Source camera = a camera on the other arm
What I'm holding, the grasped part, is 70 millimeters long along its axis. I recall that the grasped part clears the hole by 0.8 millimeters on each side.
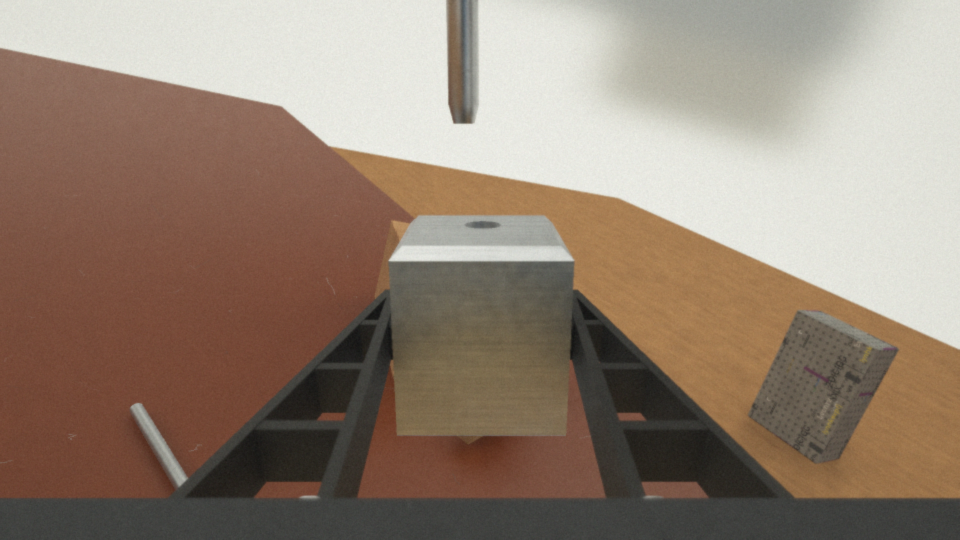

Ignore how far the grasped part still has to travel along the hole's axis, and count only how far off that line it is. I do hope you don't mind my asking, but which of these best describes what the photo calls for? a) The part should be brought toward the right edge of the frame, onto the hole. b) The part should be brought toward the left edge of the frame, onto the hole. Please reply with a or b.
a
